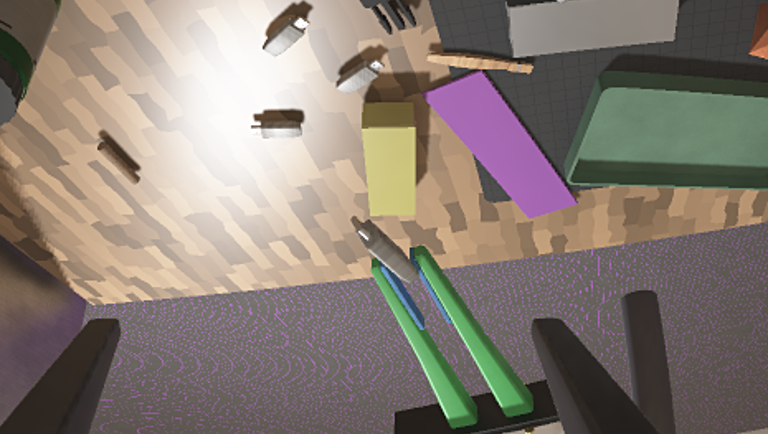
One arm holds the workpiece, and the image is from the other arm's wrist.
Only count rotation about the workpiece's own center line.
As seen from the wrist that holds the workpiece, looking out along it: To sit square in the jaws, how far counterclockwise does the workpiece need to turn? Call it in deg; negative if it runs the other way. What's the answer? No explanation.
26
